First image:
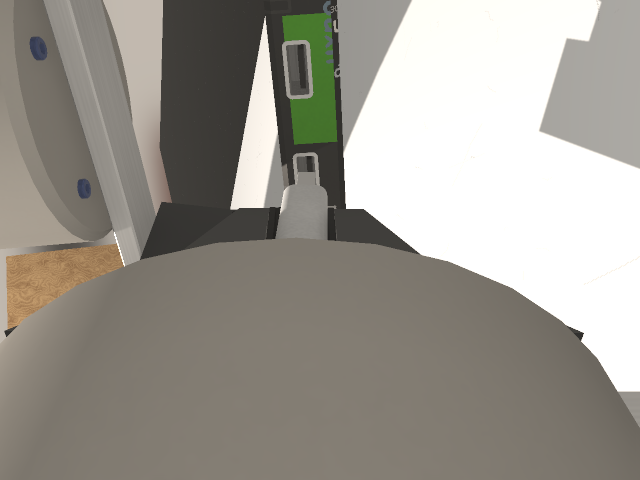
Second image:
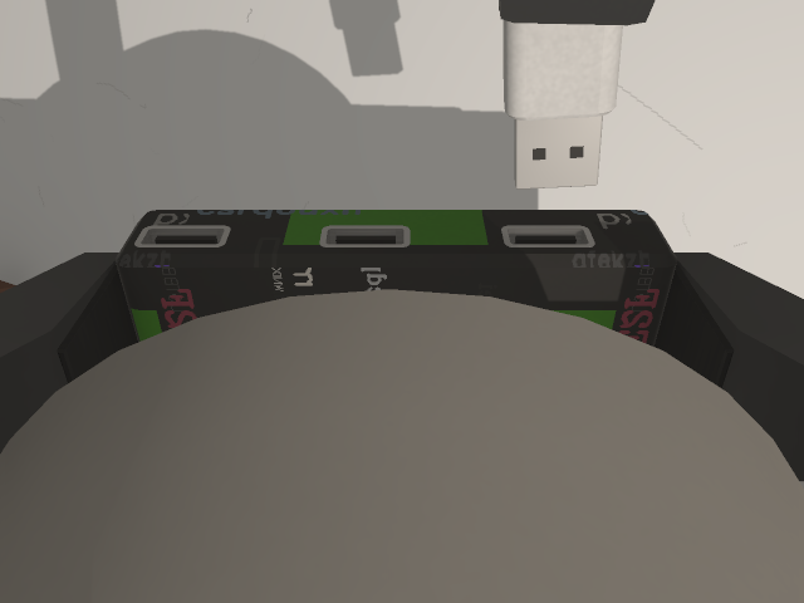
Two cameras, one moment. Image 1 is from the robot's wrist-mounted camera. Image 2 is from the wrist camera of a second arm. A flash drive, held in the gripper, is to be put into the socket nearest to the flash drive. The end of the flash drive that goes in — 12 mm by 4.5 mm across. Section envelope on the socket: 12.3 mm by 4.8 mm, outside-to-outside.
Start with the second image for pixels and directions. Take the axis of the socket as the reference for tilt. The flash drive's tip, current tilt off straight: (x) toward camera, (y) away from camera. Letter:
y

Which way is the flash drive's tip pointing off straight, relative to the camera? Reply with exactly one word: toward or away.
away

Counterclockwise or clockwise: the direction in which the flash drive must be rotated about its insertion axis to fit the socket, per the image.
counterclockwise

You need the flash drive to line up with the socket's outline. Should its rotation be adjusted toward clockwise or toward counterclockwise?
It should be adjusted toward counterclockwise.

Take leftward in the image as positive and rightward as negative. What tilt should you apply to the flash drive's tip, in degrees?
5.1°

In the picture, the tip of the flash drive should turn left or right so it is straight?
left

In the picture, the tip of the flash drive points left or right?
right
